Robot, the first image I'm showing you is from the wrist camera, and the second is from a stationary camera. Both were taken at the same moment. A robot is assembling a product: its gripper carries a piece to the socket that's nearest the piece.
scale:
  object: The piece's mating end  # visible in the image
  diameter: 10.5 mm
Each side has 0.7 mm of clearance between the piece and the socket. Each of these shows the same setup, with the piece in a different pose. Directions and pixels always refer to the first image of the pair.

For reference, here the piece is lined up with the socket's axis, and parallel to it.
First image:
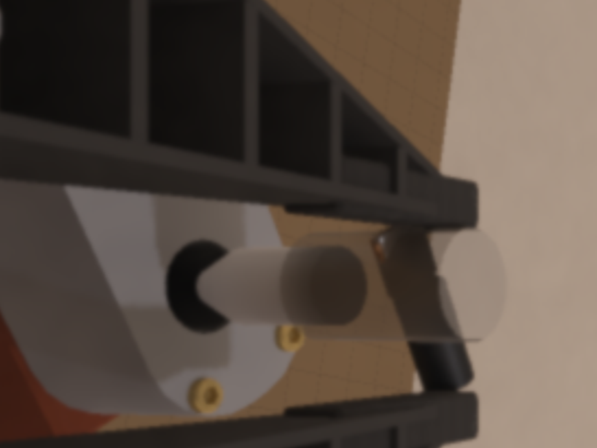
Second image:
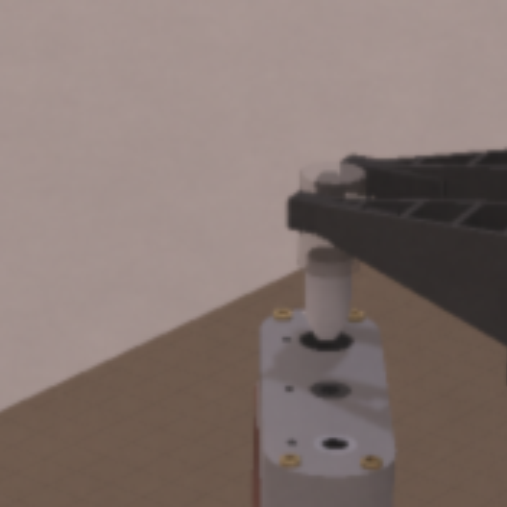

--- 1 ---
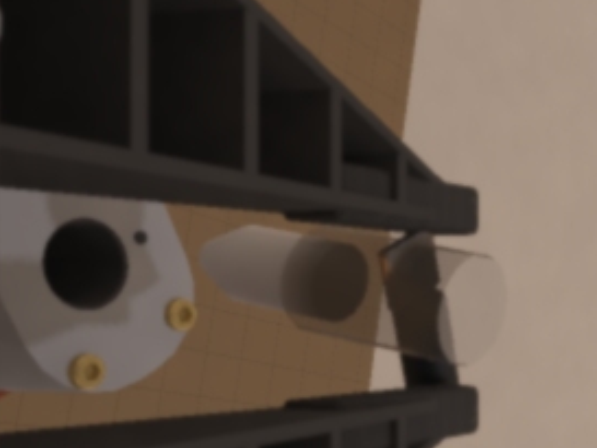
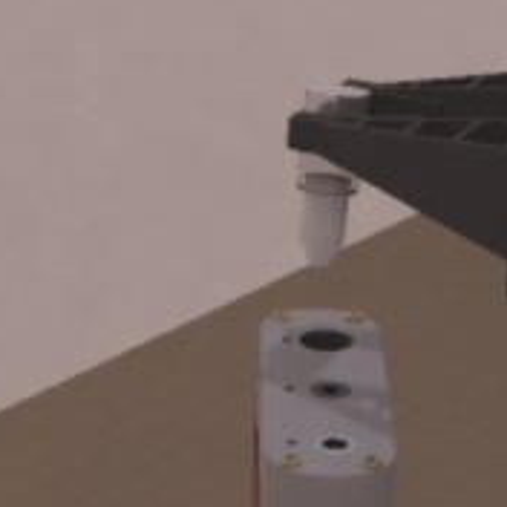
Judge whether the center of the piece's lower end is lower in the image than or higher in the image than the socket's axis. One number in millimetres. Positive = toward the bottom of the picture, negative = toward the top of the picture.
-0.8
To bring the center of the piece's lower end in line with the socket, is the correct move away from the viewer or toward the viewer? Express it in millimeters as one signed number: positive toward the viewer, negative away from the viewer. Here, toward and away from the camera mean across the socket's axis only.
2.2
